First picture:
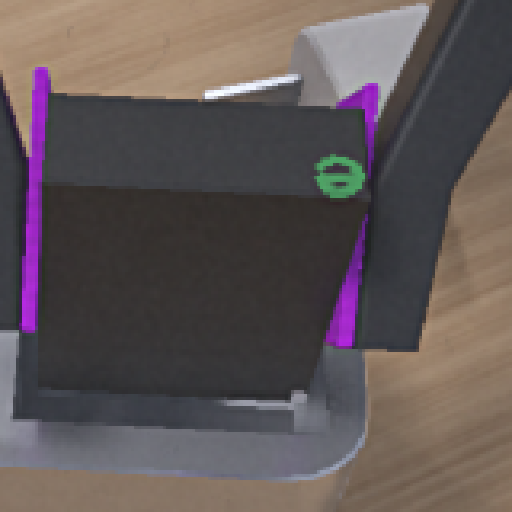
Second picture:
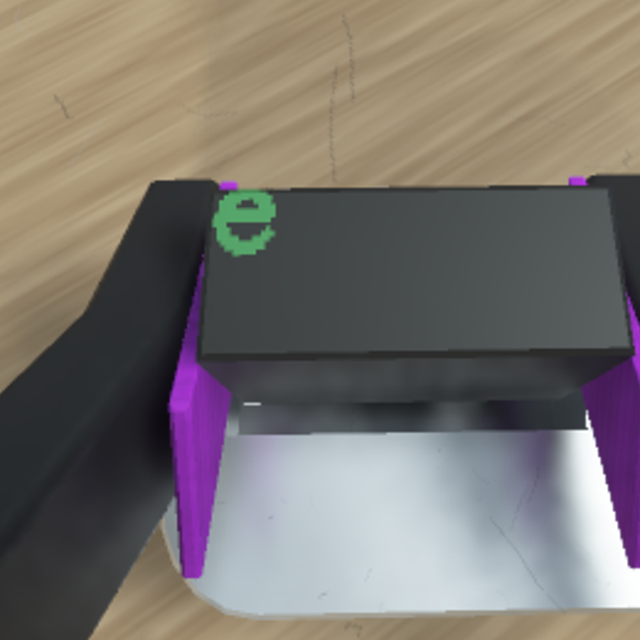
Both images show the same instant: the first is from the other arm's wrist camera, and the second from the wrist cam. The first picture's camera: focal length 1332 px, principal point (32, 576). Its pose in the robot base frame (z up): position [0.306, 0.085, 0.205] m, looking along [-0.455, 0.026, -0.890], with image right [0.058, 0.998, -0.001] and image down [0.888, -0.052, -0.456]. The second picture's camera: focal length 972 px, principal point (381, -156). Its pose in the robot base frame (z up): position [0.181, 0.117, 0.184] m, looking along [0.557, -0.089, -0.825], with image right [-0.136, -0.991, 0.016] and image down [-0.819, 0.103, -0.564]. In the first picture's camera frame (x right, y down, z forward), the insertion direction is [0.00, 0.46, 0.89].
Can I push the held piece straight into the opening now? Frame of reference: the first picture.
Yes. It's lined up and straight, so slide it straight in.
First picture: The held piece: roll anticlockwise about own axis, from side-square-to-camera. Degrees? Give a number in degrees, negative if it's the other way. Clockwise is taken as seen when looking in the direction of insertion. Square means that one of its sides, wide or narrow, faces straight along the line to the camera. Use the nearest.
7
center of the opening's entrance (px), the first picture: (170, 366)
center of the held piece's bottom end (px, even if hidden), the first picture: (171, 357)
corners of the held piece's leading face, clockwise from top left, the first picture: (47, 313), (297, 327), (299, 402), (41, 388)
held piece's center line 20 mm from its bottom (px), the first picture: (186, 259)
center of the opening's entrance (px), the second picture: (400, 333)
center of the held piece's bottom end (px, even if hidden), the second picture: (401, 336)
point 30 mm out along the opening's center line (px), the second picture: (410, 286)
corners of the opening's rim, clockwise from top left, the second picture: (228, 246), (566, 242), (588, 429), (215, 435)
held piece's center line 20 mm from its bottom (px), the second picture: (406, 307)
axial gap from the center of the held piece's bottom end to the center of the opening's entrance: 1.4 mm
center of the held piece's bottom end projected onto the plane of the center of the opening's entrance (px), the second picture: (400, 338)
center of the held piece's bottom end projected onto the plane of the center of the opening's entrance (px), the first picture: (170, 363)
